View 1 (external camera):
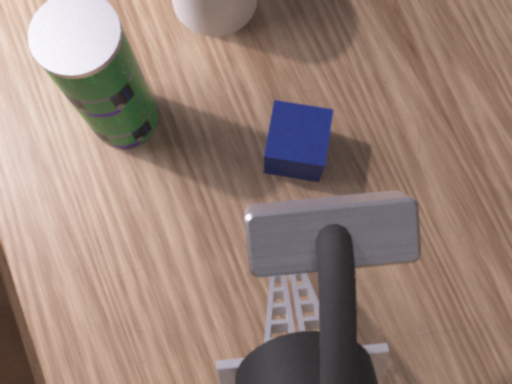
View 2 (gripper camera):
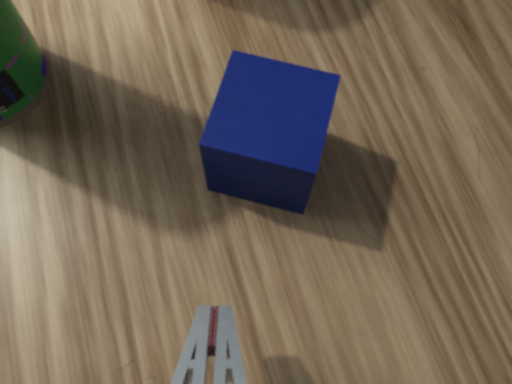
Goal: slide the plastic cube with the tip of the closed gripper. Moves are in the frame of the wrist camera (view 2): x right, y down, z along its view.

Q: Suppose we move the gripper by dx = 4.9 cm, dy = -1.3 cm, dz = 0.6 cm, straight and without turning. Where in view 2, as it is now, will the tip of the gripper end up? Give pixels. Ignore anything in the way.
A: (355, 269)

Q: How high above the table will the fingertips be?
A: 3.2 cm

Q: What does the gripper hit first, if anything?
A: Nothing

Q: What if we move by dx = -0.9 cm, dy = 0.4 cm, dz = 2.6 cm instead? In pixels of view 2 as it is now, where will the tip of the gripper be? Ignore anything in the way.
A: (198, 305)

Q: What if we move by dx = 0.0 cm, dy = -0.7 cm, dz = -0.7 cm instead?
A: (213, 295)

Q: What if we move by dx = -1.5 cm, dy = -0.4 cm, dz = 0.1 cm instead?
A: (169, 297)

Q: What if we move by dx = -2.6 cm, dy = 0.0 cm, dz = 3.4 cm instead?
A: (157, 290)

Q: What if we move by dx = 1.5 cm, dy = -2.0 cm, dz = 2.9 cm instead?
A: (259, 242)
